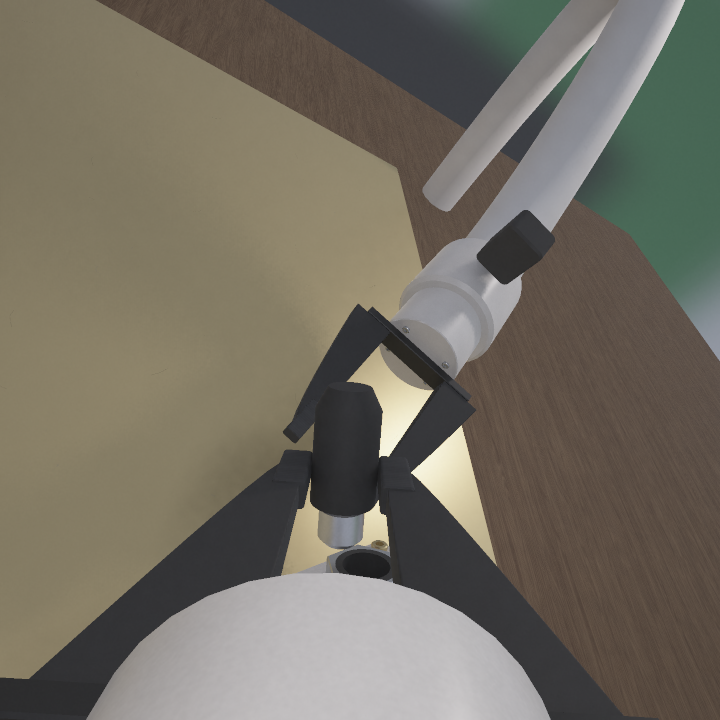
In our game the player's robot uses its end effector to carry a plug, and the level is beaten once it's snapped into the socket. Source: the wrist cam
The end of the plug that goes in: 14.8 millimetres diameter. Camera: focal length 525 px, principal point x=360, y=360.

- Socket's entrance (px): x=366, y=565
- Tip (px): x=339, y=541
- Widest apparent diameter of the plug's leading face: 32 px
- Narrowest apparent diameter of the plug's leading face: 16 px
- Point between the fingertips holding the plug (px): x=345, y=465
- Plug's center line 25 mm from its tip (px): x=344, y=468
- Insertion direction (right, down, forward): [-0.08, 0.98, 0.16]
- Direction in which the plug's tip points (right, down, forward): [-0.07, 0.98, 0.17]
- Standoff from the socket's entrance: 6.5 mm
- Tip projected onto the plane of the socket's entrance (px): x=338, y=559
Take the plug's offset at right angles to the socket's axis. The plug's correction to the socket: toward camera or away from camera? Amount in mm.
Toward camera, 1.9 mm.
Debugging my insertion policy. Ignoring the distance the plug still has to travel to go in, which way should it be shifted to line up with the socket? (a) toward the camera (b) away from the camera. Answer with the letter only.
a
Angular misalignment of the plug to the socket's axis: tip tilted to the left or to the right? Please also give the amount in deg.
1° right
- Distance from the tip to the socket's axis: 9.4 mm
